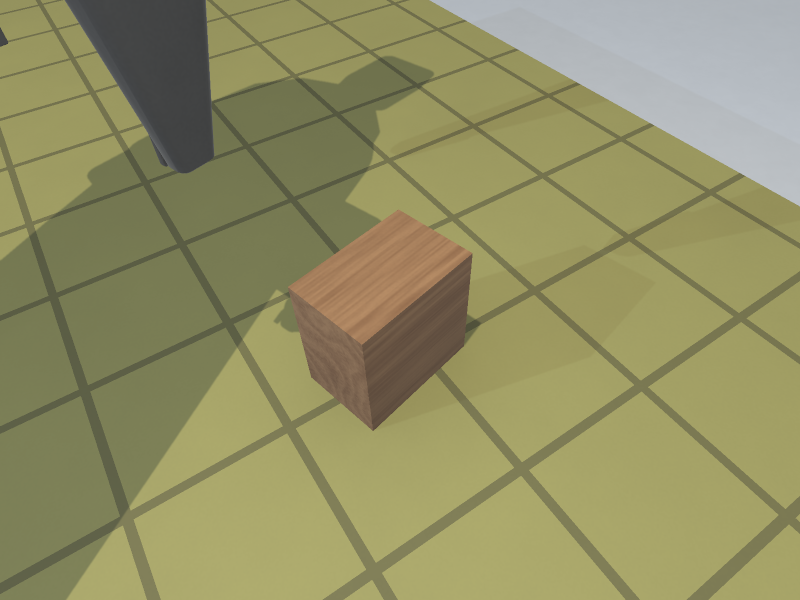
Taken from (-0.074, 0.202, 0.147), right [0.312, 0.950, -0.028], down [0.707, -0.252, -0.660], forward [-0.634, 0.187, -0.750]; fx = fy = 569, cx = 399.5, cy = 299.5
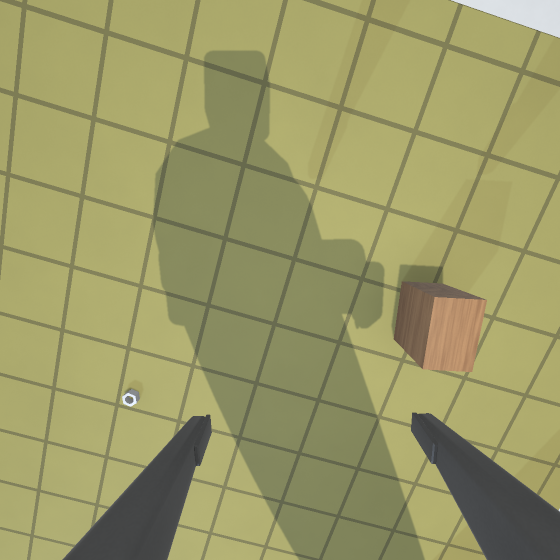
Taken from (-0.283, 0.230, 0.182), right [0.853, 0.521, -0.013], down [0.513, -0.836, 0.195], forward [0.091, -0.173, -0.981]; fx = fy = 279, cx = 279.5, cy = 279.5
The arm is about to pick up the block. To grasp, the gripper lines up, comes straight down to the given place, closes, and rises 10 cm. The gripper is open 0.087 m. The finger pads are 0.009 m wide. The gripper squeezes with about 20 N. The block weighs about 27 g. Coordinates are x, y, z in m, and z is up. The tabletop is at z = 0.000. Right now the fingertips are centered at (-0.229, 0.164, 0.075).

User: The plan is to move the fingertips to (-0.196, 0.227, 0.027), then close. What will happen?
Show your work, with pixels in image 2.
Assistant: Open fingertips: (333, 309) and (485, 307)
Their height above the table: 0.027 m
Way in: clear.
The fingers overlap it by 0.014 m from their tips.
Width at the pads: 0.028 m
Once gripped, the pads press on it about 10° from head-on.
Weight: about 27 g
Center of mass: (433, 322), 0.011 m horizontally from the middle of where it's gripped
The pads can hold that.
Answer: It's held firmly, and lifts cleanly.

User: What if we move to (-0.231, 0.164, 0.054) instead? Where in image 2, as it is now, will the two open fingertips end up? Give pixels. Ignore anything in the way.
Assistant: (217, 392) and (389, 390)
